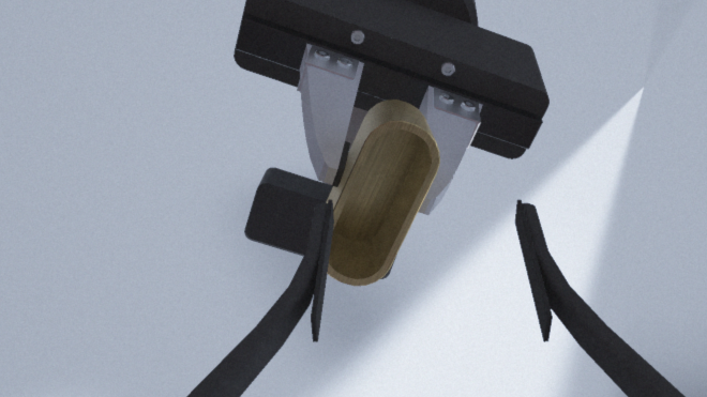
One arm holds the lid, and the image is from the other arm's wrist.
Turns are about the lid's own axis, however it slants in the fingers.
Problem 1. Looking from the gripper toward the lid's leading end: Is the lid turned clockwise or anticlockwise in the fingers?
Anticlockwise
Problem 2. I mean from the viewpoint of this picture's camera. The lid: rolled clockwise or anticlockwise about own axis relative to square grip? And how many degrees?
6° clockwise
